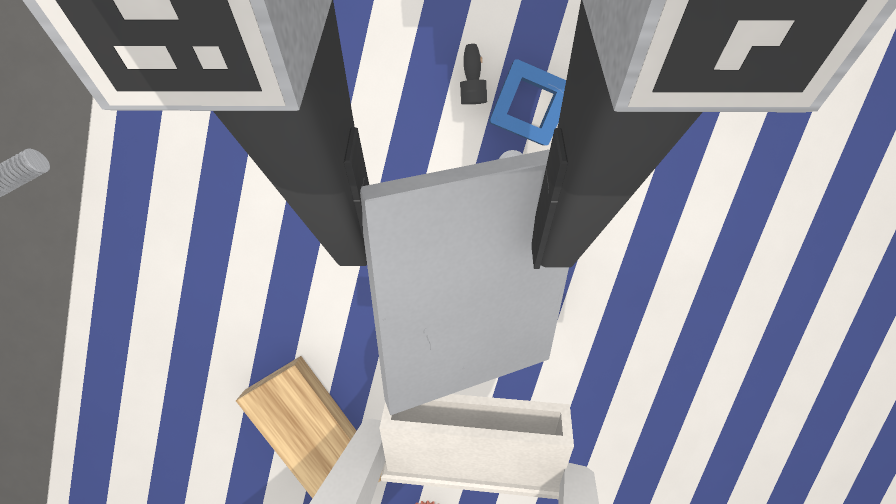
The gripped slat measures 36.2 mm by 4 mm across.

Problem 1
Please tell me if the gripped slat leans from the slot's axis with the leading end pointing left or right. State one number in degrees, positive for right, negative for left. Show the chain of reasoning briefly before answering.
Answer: Leading end at [470, 379]
30 mm back along its center line: [476, 271]
If it were straight, that would be at [474, 276]
The difference has a component of 1.4 px right
At about 5.86 px/mm, that's 1.4 / 5.86 = 0.2 mm
Its rear end leans asin(0.2 / 30) = 0° that way
Answer: 0

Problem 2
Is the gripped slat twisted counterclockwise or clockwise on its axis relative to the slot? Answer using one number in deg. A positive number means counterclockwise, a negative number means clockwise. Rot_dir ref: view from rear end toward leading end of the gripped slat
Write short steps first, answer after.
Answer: Across its leading end, its midline runs from [387, 407] to [544, 353]
Matched to the slot, that would run from [385, 371] to [557, 386]
So it's rolled about 28° counterclockwise
Answer: 28

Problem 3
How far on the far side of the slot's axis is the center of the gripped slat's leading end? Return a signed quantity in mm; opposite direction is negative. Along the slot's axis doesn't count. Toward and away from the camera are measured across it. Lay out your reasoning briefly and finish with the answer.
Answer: Leading end at [470, 379], slot at [476, 415]
Gap along the axis ≈ 12.2 mm
Pushed straight in, it lands at [468, 410]
Its miss has a component of 4.7 px farther from the camera
Scale that way ≈ 4.0 px/mm
Offset = 4.7 / 4.0 = 1.2 mm
Answer: 1.2

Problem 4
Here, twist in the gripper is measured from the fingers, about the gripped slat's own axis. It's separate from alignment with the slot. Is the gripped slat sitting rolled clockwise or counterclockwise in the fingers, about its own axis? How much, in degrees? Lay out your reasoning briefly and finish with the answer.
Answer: Across its leading end, its midline runs from [387, 407] to [544, 353]
Square in the fingers, that would run from [384, 377] to [556, 380]
So it's rolled about 24° counterclockwise
Answer: Counterclockwise, 24°

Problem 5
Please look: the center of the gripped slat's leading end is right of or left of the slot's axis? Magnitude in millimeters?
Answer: Left, 1.8 mm

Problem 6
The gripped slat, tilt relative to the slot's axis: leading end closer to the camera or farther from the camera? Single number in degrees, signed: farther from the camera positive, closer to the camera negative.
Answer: -2

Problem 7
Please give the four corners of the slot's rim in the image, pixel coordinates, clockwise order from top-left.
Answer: [395, 397], [561, 411], [563, 435], [390, 419]

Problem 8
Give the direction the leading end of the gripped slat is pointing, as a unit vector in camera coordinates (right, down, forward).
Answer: [-0.01, 0.78, 0.62]

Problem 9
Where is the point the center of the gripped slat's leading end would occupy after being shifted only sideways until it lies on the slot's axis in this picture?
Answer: [478, 384]

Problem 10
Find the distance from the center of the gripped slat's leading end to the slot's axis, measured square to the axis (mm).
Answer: 2.2 mm
